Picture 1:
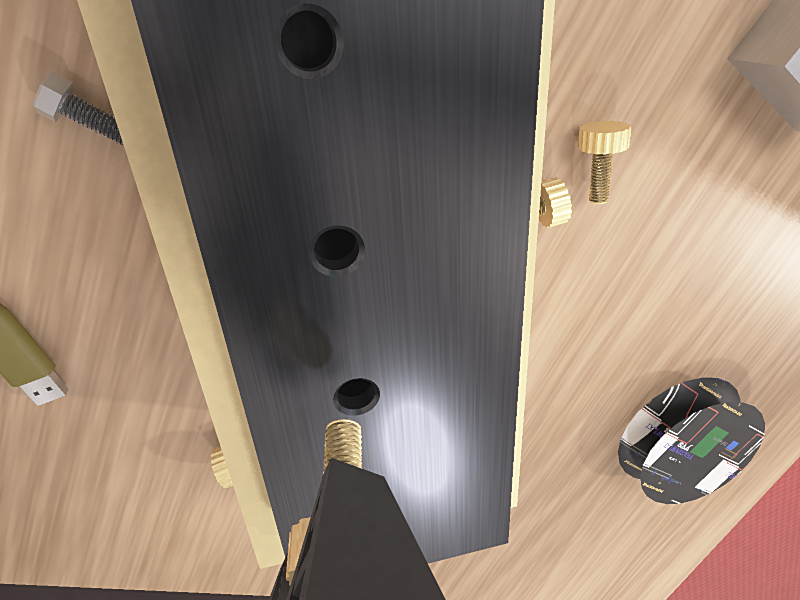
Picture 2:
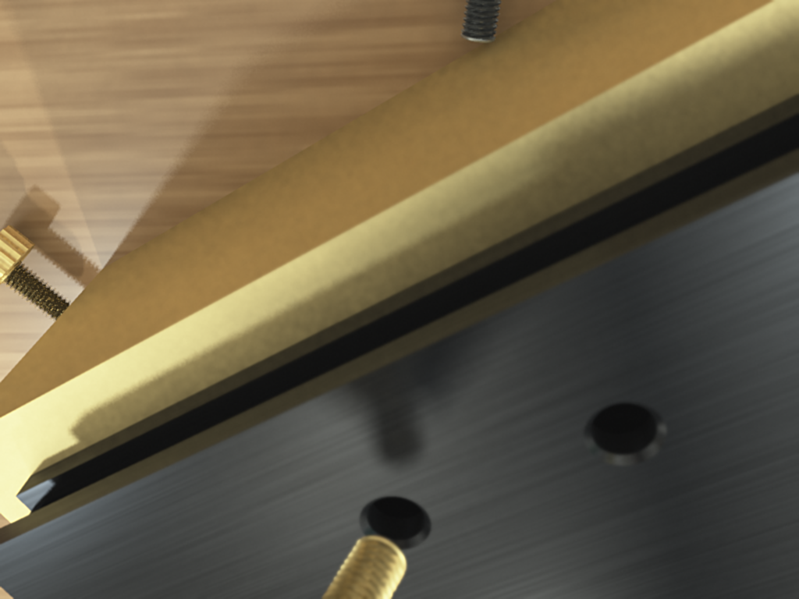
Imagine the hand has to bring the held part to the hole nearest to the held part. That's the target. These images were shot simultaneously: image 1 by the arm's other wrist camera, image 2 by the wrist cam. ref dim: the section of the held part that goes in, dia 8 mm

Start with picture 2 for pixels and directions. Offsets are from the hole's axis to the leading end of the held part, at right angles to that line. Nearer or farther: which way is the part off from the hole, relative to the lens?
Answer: Nearer
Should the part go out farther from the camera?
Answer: Yes
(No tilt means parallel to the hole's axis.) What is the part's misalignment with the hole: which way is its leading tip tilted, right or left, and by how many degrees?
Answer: Right, 17 degrees
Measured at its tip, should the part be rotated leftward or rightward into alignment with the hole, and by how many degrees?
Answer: Leftward, 17°
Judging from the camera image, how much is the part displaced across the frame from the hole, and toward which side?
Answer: 1.2 mm toward the left
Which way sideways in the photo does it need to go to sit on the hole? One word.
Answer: right
